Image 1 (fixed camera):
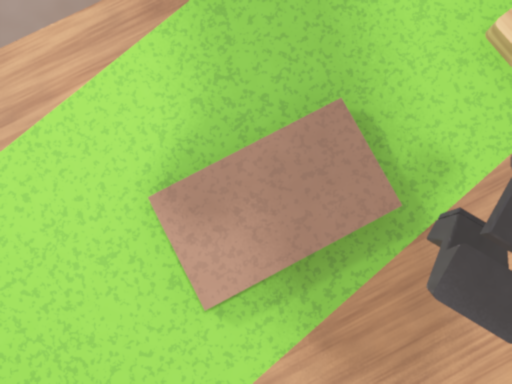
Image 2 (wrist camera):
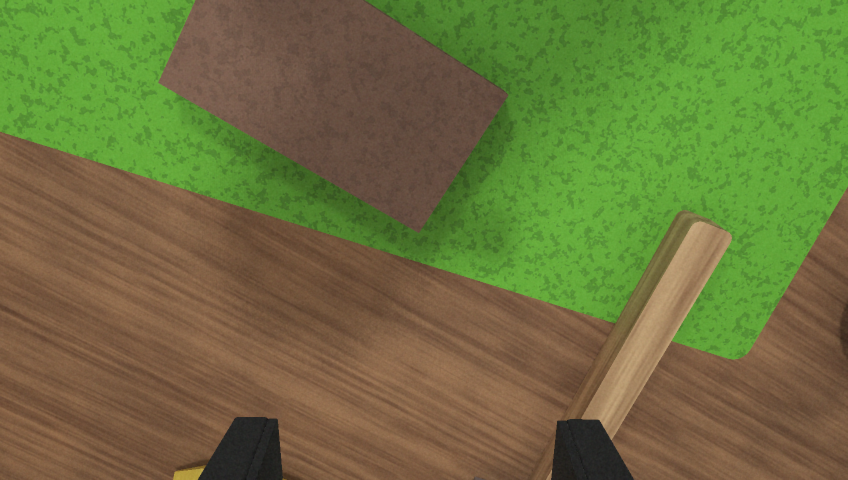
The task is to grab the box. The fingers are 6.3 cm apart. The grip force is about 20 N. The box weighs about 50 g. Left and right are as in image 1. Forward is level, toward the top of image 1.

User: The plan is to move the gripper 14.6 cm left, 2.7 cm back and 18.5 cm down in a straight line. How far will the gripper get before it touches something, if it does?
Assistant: About 19.9 cm
